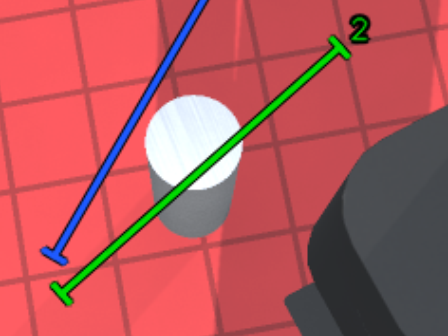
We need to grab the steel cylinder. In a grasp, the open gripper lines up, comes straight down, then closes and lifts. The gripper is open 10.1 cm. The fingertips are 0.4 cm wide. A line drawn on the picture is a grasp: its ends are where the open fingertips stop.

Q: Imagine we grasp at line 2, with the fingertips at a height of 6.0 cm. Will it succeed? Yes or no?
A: Yes
